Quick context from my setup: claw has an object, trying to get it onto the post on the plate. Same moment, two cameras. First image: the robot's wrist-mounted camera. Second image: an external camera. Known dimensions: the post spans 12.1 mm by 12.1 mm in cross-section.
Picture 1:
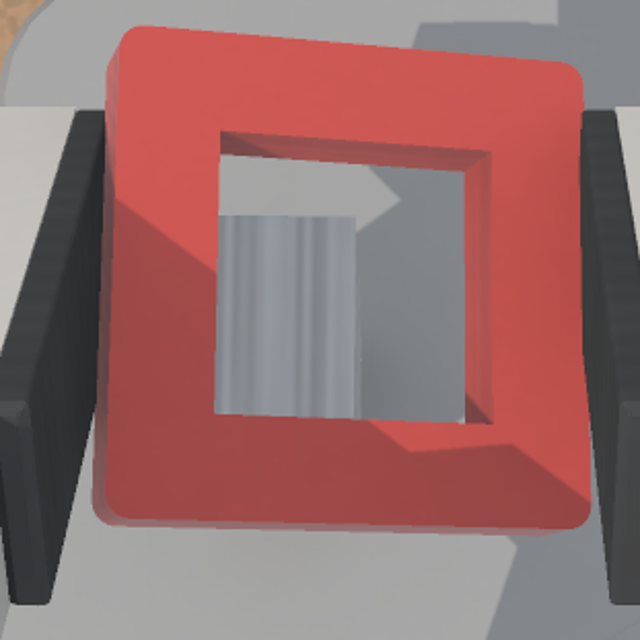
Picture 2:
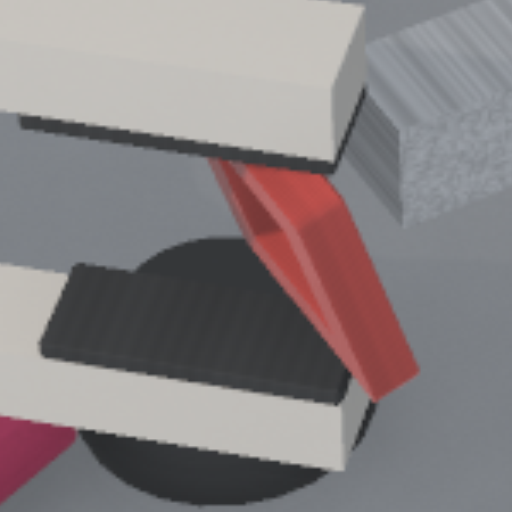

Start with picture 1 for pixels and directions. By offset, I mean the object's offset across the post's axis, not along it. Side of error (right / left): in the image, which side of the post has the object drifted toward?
Right

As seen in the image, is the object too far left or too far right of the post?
Too far right

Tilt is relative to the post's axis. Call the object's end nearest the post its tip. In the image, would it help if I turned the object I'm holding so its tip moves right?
Yes

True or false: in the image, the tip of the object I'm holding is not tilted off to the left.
False
